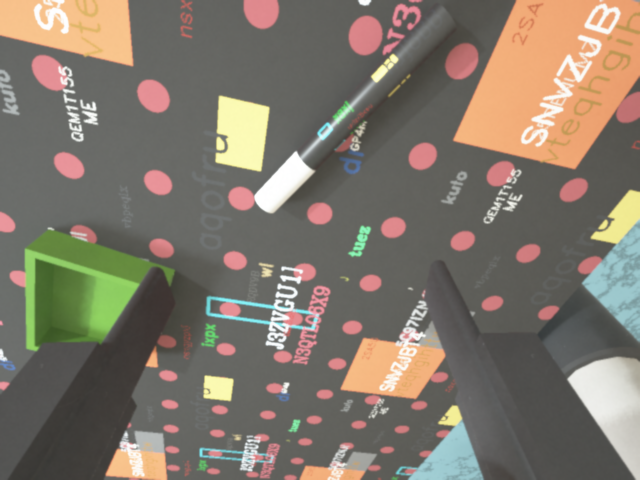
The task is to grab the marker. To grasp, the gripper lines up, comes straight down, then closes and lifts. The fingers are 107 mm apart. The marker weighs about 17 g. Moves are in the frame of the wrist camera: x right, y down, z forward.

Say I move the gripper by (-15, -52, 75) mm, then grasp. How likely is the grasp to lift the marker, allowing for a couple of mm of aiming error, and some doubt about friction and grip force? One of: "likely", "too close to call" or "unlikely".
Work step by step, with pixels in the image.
Open fingertips: (199, 189) and (365, 186)
Their height above the table: 6 mm
Way in: clear.
The fingers overlap it by 10 mm from their tips.
Width at the pads: 35 mm
Once gripped, the pads press on it head-on.
Weight: about 17 g
Center of mass: (341, 124), 55 mm horizontally from the middle of where it's gripped
The pads can hold that.
Answer: likely
